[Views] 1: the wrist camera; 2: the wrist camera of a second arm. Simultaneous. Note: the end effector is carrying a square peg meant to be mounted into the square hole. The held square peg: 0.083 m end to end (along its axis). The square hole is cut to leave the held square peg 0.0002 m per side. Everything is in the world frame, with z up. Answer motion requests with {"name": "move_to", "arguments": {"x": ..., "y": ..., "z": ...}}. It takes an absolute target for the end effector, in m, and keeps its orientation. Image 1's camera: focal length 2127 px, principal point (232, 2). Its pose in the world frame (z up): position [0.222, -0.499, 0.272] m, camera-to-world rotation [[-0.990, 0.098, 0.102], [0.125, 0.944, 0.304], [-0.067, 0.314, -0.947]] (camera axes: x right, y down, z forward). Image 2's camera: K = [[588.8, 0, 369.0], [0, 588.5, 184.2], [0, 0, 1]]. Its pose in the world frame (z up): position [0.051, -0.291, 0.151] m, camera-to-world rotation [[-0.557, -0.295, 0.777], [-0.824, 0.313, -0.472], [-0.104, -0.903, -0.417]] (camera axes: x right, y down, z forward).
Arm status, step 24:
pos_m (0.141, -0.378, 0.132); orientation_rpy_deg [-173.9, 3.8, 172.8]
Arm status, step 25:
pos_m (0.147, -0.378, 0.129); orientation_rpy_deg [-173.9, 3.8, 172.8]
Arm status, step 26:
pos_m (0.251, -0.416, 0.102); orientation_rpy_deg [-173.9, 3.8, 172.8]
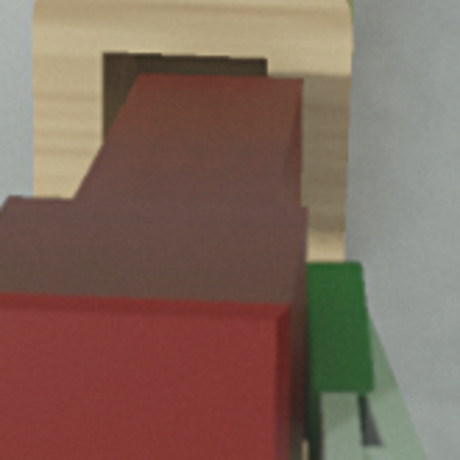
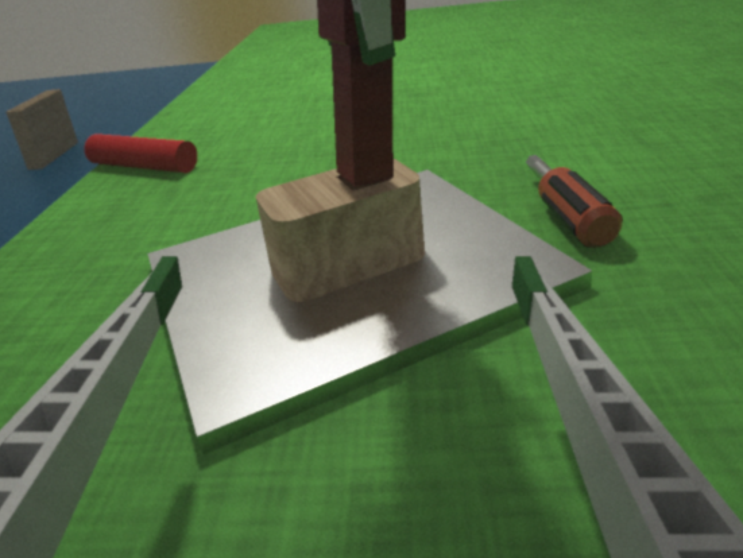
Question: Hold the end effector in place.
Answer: {"name": "move_to", "arguments": {"x": 0.251, "y": -0.416, "z": 0.102}}

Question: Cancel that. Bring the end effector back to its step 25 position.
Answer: {"name": "move_to", "arguments": {"x": 0.147, "y": -0.378, "z": 0.129}}
